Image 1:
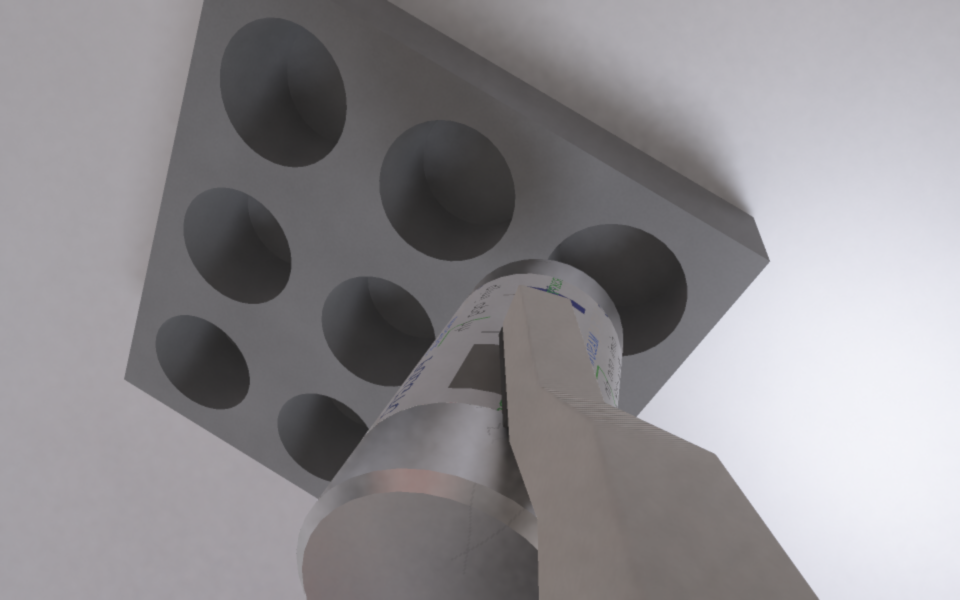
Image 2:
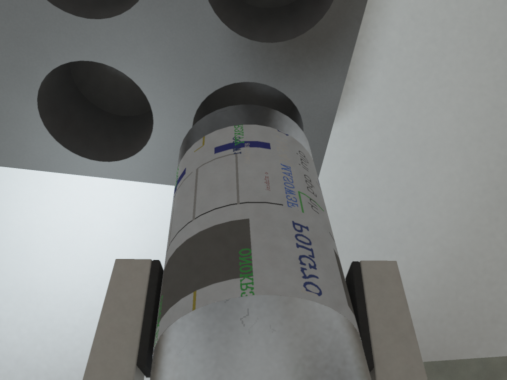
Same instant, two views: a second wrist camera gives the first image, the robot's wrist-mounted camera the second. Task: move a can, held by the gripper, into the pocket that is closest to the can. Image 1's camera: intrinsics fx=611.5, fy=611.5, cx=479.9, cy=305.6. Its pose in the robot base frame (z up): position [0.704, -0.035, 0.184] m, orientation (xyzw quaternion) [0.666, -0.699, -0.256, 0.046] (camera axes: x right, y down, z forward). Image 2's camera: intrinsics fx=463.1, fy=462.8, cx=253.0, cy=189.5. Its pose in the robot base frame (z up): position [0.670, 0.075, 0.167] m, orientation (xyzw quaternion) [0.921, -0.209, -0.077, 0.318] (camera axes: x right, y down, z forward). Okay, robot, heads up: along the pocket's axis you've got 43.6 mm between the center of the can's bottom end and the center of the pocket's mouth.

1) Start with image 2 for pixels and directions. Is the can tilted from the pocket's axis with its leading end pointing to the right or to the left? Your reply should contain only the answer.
left
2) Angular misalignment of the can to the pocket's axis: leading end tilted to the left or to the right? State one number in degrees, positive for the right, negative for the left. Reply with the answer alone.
-4
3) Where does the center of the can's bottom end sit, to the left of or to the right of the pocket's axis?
left
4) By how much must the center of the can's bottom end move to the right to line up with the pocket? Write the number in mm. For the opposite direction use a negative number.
1
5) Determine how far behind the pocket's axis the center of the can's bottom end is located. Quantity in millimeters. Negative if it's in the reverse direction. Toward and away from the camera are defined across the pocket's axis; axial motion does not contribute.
-16
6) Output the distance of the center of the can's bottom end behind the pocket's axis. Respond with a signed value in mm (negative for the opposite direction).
-16
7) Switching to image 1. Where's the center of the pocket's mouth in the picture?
x=611, y=293
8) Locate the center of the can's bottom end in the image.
x=540, y=333
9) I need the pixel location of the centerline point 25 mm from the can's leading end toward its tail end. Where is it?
x=523, y=377
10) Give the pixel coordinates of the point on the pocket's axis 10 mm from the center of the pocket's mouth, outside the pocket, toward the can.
x=608, y=306
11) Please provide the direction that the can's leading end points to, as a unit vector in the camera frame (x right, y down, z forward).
[0.25, -0.37, 0.89]
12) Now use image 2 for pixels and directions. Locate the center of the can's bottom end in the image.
x=245, y=160
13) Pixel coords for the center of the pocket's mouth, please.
x=247, y=133
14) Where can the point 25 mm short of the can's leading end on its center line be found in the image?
x=248, y=209
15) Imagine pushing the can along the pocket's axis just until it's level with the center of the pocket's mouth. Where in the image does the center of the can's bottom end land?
x=247, y=99
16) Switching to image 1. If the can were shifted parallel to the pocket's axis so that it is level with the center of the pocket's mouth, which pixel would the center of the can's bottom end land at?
x=565, y=273
